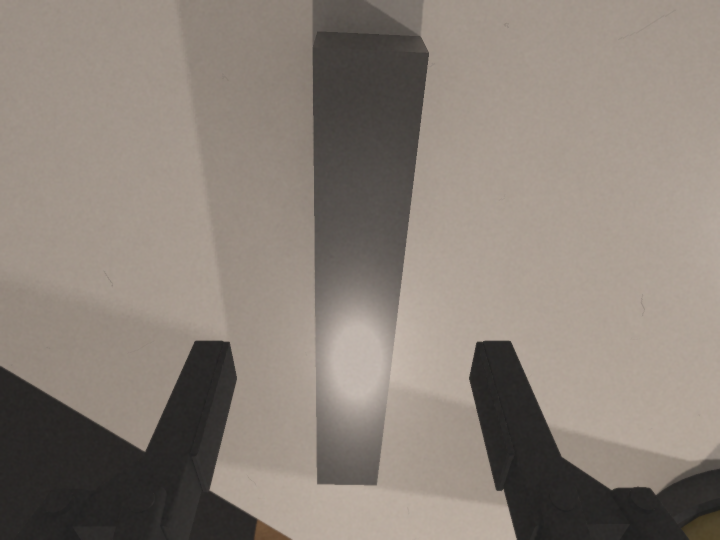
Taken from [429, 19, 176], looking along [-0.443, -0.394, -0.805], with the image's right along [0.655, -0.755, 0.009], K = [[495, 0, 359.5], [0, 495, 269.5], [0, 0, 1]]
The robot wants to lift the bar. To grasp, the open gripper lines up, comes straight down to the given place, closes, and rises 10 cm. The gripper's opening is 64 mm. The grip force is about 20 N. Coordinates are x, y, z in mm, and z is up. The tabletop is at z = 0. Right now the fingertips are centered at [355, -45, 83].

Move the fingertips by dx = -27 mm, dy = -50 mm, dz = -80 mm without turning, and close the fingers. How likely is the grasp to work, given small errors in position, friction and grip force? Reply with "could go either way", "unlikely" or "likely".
unlikely

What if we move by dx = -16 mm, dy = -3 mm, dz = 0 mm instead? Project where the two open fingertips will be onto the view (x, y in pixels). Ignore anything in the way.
[214, 394] and [438, 393]

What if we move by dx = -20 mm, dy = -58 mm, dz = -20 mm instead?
[350, 420] and [526, 420]

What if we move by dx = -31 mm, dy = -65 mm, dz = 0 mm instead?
[344, 491] and [528, 490]
